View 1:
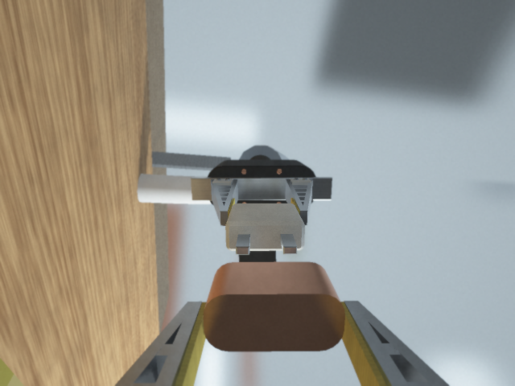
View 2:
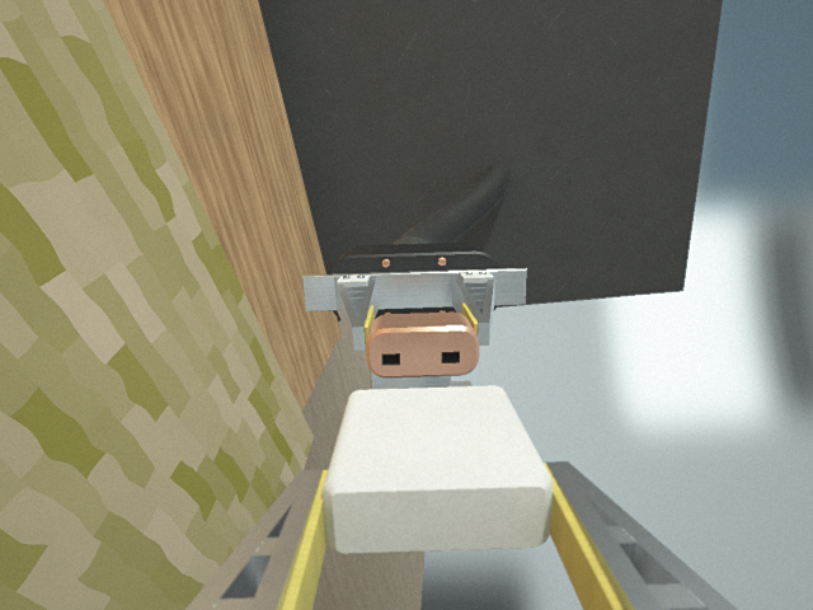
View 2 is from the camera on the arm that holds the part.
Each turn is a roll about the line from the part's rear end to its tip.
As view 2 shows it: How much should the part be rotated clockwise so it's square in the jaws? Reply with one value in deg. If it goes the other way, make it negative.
0
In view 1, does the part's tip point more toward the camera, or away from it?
Toward
